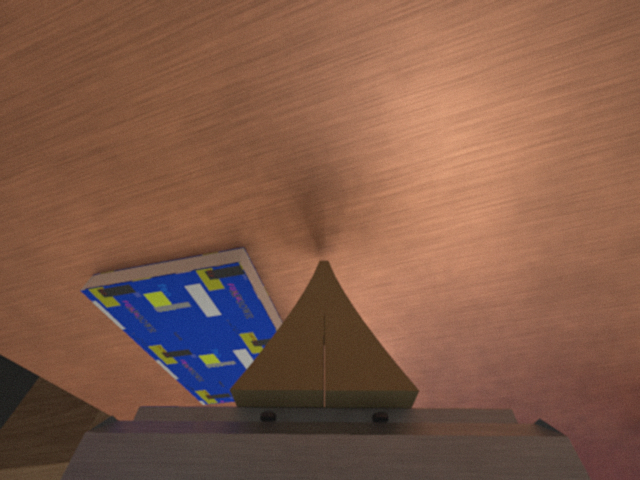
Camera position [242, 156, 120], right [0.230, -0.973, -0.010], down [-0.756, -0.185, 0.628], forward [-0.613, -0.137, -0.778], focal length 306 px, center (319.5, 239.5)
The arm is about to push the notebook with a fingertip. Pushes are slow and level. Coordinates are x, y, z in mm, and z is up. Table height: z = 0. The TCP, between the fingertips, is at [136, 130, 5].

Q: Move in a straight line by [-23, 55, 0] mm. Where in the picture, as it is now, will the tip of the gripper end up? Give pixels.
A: [214, 276]

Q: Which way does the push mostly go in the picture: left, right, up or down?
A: left

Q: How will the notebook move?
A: It slides, and turns counterclockwise by about 15° (seen from above).

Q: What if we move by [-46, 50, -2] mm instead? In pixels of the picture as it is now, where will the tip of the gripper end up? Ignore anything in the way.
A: [224, 302]
